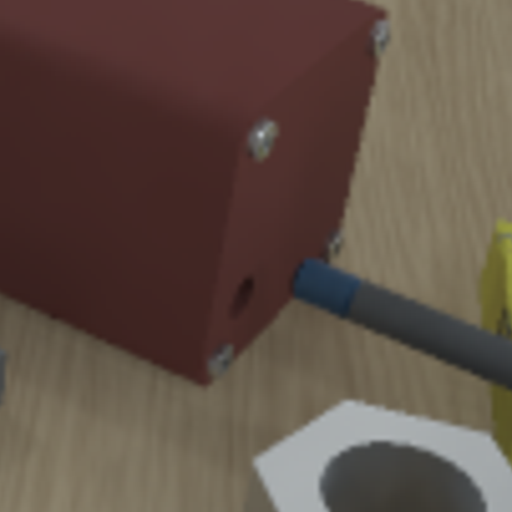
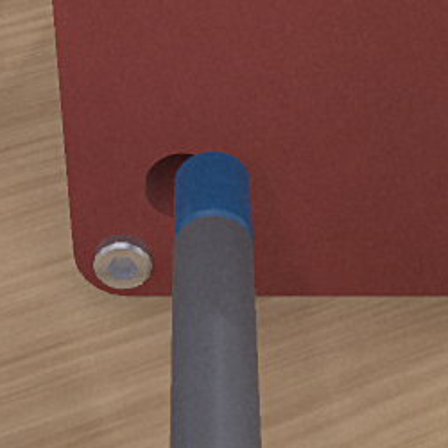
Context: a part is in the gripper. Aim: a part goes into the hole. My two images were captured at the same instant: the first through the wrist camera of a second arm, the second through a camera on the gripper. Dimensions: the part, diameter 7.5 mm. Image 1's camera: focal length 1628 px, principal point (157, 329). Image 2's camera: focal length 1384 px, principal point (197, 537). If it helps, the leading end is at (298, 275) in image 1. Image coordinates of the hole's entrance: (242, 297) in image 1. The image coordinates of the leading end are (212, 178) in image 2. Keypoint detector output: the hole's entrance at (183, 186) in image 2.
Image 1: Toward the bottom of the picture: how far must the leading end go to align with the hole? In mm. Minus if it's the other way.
7.1
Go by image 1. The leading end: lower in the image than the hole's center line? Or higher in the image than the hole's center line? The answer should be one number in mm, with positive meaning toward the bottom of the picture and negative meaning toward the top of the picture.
-7.1
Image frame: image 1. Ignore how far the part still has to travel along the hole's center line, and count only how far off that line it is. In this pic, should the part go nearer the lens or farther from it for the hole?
Farther
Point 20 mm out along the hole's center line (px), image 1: (347, 342)
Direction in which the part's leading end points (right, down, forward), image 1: [-0.86, -0.39, 0.34]
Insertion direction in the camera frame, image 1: [-0.86, -0.39, 0.34]
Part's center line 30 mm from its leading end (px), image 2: (214, 387)
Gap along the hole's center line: 7.9 mm
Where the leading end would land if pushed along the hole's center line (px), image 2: (211, 132)
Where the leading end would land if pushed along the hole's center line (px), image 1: (256, 258)
